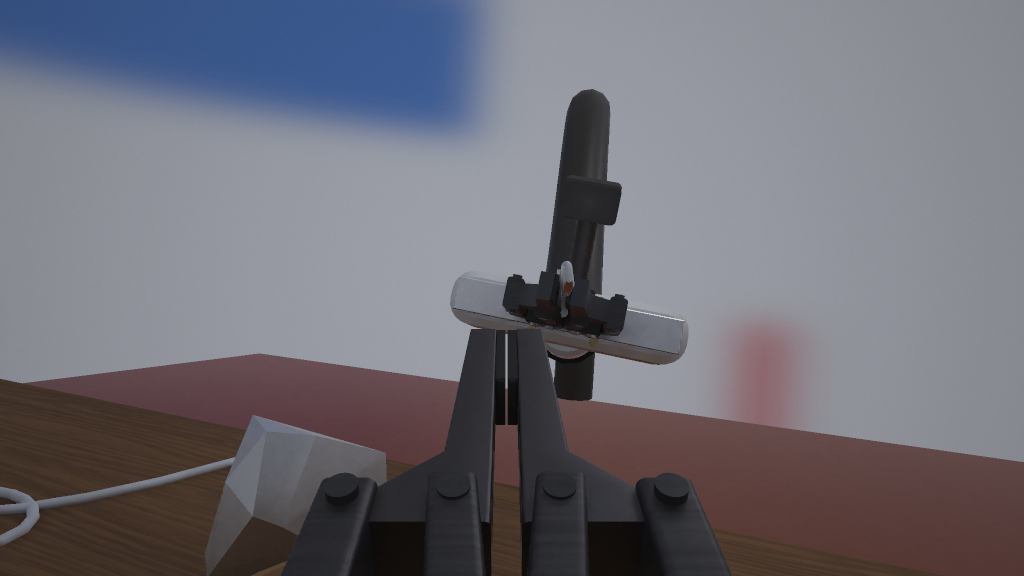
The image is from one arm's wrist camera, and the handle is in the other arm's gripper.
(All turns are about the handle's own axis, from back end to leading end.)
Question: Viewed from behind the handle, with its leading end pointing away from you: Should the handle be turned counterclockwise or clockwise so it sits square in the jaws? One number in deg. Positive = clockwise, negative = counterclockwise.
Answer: -19
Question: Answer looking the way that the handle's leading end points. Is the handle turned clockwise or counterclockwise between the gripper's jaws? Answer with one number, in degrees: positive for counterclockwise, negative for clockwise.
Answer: -19
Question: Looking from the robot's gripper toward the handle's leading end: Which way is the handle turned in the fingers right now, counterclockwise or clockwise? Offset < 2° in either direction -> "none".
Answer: Clockwise
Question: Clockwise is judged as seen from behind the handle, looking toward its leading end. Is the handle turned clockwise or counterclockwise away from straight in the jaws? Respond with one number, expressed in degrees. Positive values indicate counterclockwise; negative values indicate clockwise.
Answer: -19
